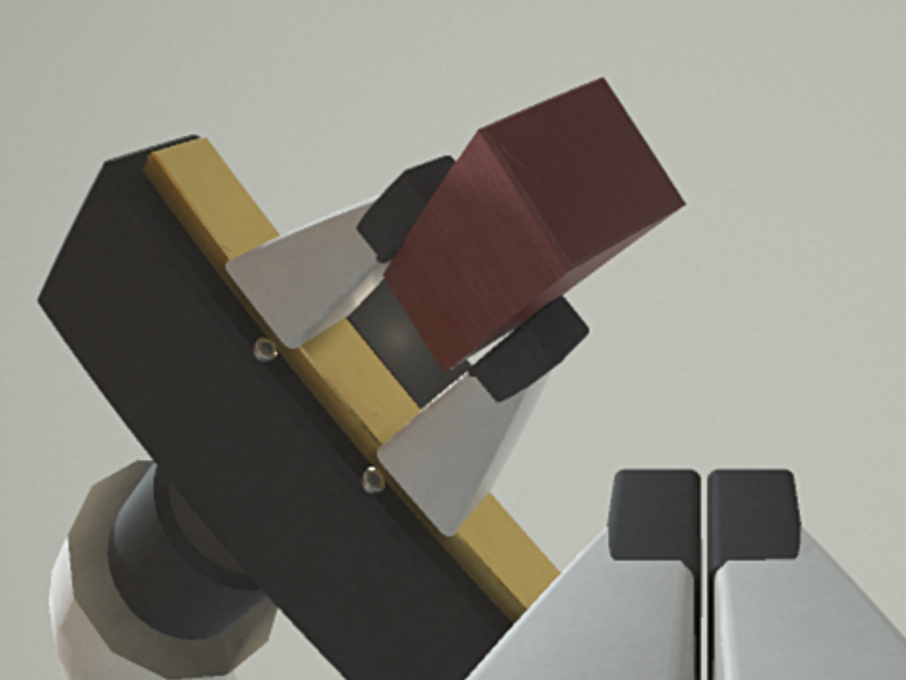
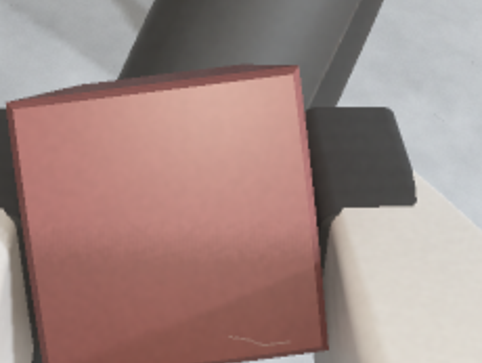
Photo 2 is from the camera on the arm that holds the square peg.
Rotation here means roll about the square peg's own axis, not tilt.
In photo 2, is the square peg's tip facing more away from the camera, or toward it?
Away
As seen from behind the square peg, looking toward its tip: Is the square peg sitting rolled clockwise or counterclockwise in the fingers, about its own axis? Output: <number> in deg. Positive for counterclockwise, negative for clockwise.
6.9
